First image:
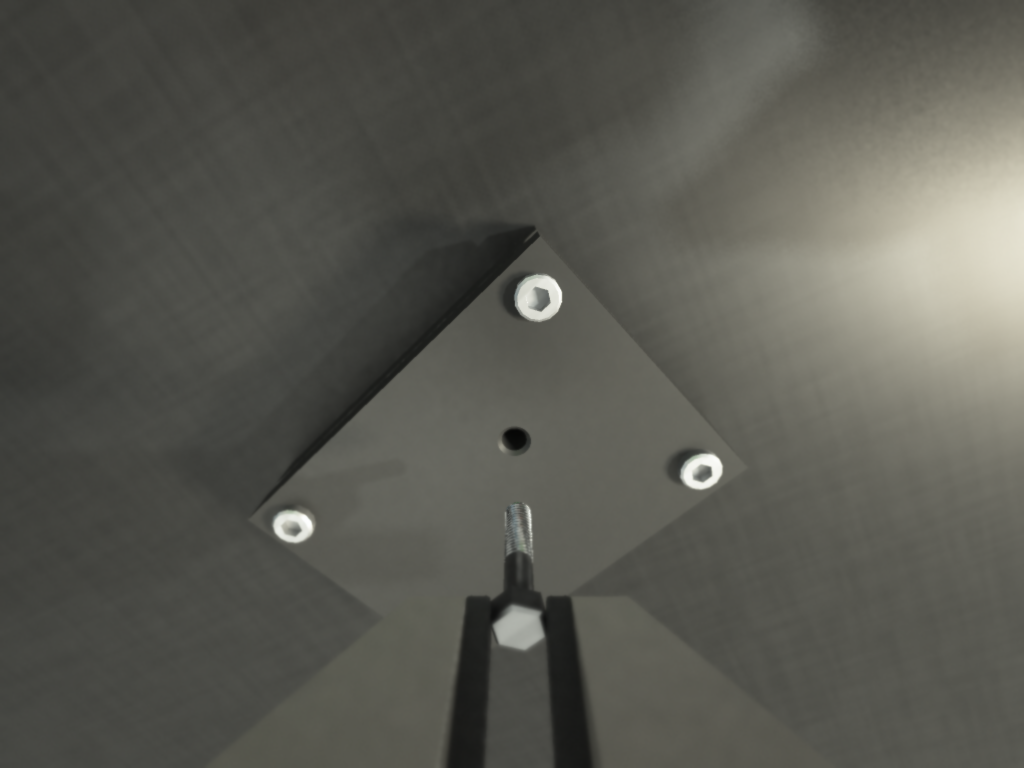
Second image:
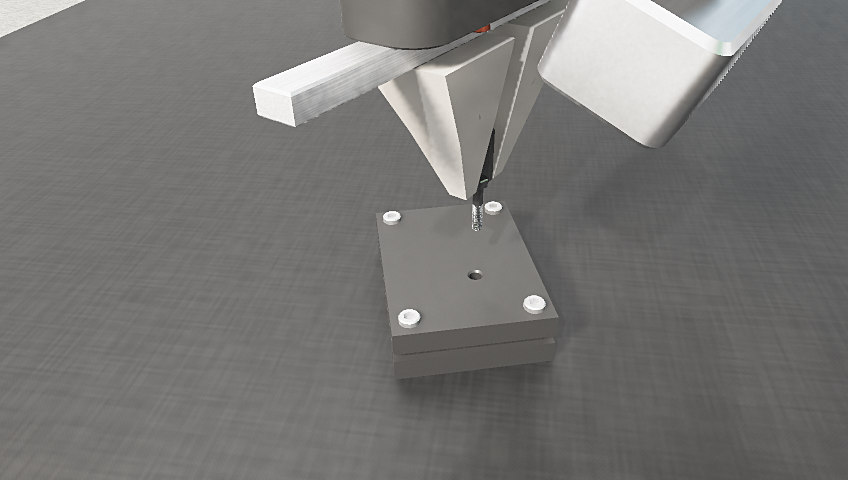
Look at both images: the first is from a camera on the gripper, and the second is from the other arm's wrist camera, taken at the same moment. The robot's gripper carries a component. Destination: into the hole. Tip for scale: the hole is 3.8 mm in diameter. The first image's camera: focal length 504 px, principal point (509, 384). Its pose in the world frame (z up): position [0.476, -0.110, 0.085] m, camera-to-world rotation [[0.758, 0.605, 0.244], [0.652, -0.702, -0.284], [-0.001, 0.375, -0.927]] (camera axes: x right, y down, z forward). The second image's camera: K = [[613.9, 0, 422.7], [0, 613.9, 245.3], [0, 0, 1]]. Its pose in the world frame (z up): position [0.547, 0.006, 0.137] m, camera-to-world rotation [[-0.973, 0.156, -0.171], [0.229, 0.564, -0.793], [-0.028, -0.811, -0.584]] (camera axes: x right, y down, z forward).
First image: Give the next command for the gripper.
It's lined up and straight, so slide it straight in.
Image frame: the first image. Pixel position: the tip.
(518, 512)
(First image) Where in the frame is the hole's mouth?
(514, 441)
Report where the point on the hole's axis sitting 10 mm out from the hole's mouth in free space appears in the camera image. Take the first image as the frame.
(514, 477)
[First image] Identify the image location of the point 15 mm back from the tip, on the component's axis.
(518, 613)
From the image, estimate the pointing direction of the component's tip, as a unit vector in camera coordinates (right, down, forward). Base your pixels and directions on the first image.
[0.01, -0.37, 0.93]
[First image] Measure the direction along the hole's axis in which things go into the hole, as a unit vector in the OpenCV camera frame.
[0.00, -0.37, 0.93]
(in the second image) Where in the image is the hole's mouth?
(475, 274)
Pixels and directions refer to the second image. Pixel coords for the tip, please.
(476, 228)
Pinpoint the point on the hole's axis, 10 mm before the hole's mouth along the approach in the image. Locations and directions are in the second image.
(476, 248)
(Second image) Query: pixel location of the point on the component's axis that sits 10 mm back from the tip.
(477, 198)
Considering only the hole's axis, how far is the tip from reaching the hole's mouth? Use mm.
18 mm
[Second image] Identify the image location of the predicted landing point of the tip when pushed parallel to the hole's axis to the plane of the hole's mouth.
(475, 275)
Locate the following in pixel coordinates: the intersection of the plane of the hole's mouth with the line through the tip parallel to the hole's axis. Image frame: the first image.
(516, 440)
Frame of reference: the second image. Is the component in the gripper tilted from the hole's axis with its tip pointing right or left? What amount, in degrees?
0°
